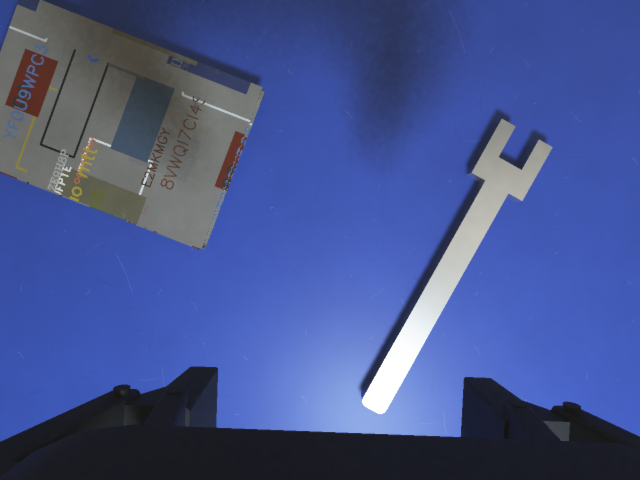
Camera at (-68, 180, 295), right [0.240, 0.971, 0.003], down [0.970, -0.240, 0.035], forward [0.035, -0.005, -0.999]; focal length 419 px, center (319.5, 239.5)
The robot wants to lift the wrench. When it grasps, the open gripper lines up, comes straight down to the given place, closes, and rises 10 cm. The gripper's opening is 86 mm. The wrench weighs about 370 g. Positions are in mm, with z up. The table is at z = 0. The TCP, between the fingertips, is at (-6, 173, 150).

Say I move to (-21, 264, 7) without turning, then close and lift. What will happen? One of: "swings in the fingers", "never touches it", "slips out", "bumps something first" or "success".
success

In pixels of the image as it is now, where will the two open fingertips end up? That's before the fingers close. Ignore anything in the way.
(390, 259) and (515, 264)

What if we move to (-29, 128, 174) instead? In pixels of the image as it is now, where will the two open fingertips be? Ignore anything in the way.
(30, 391) and (325, 403)

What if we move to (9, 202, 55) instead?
(313, 341) and (461, 347)

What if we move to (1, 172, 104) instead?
(243, 370) and (429, 377)

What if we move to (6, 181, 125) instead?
(259, 395) and (468, 403)

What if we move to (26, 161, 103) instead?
(235, 427) and (419, 434)

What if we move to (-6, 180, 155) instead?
(235, 399) and (489, 409)

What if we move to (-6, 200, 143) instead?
(293, 373) and (527, 382)
